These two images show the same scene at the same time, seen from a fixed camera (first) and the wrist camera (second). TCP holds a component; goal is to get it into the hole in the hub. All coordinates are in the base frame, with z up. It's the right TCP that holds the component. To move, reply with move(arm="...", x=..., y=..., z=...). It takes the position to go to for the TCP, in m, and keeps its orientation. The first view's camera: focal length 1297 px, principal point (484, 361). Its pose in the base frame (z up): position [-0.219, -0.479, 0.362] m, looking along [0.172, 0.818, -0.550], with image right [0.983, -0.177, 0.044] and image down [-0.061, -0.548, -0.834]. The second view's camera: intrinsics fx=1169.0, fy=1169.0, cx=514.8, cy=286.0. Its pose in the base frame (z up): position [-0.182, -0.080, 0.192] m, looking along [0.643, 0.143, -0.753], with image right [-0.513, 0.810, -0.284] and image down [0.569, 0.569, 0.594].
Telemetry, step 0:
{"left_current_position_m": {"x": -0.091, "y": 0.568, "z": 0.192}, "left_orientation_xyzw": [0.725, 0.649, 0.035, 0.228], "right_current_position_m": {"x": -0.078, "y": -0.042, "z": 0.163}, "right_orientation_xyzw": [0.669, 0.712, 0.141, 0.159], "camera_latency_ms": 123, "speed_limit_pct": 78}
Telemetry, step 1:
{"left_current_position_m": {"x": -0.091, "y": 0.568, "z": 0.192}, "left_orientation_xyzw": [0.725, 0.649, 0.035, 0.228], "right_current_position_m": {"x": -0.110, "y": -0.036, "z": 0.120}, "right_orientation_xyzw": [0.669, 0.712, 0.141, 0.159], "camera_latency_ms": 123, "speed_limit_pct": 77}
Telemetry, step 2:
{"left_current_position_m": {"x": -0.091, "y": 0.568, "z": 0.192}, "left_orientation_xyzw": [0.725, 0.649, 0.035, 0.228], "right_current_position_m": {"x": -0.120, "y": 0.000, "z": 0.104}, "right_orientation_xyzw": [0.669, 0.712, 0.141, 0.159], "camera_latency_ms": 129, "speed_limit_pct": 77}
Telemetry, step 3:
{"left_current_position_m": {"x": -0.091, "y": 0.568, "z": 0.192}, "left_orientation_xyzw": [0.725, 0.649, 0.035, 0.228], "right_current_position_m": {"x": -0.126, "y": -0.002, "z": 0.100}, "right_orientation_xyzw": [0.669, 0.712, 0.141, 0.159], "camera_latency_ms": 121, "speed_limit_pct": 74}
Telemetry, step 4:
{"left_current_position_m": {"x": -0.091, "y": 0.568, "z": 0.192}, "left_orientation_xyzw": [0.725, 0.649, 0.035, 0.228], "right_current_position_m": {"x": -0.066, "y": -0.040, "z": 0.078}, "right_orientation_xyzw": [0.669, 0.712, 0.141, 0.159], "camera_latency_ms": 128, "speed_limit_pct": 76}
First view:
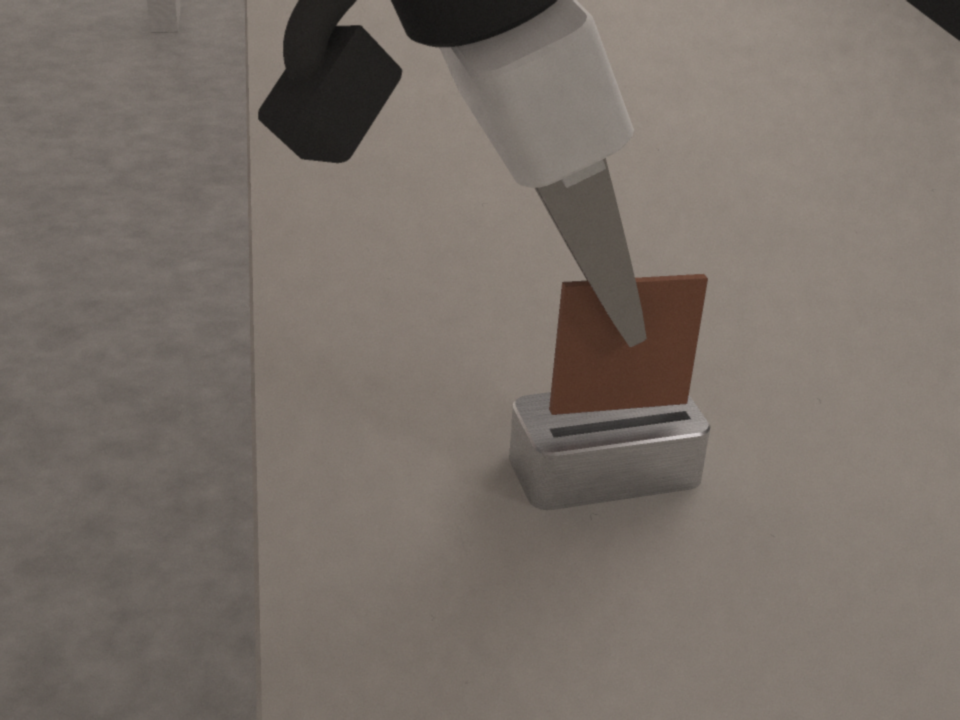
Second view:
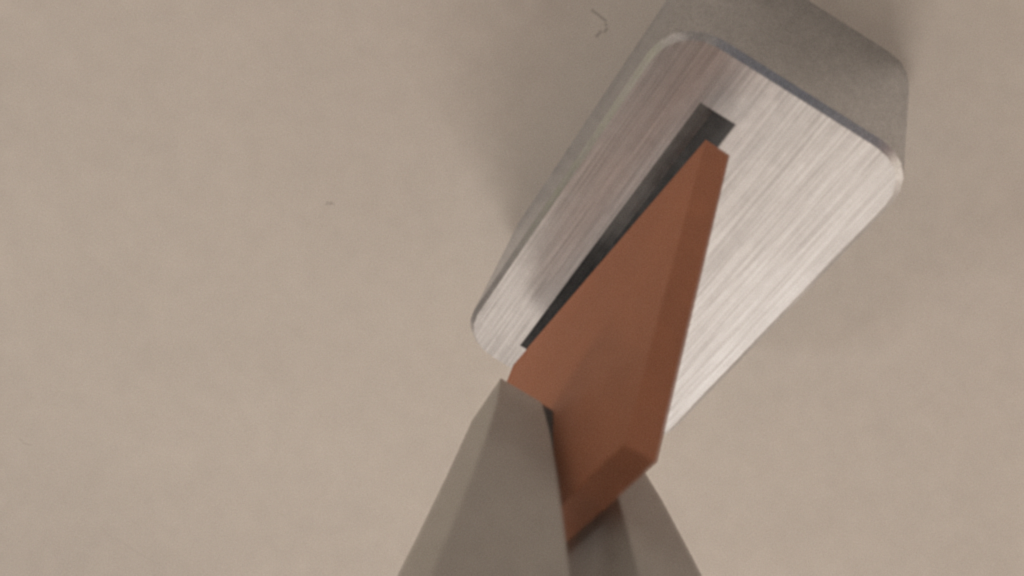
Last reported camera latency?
128 ms
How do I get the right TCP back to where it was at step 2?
move(arm="right", x=-0.120, y=0.000, z=0.104)
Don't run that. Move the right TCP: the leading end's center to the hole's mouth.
move(arm="right", x=-0.064, y=-0.040, z=0.069)
